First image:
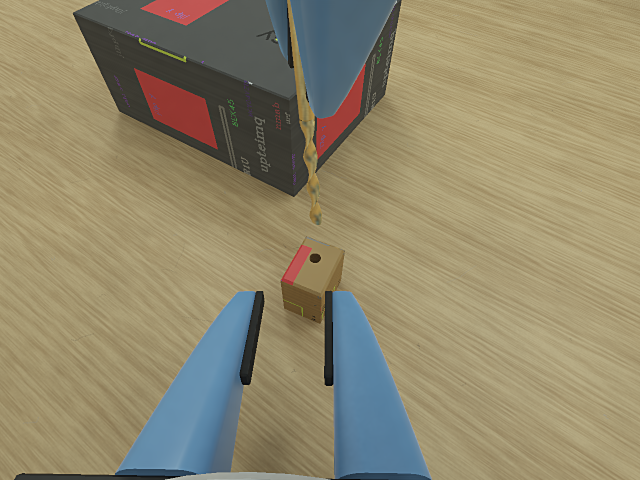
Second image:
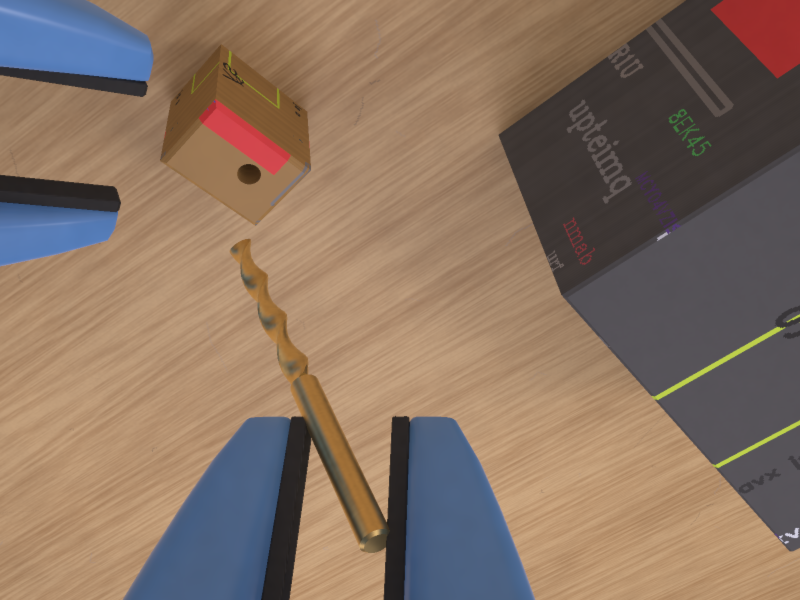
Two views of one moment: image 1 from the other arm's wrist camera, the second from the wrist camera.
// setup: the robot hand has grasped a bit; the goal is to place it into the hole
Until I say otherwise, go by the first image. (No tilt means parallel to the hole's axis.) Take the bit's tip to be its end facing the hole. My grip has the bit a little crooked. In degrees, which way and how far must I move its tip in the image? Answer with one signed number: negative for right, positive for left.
5°
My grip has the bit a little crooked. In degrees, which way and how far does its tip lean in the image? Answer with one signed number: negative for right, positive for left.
-5°
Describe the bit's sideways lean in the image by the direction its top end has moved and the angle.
Left, 5°
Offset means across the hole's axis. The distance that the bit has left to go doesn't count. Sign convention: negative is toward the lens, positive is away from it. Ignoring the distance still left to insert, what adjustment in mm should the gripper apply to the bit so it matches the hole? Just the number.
0.9
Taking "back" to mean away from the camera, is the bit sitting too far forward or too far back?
too far forward
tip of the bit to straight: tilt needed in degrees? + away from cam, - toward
+15°
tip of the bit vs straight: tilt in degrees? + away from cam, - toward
-15°
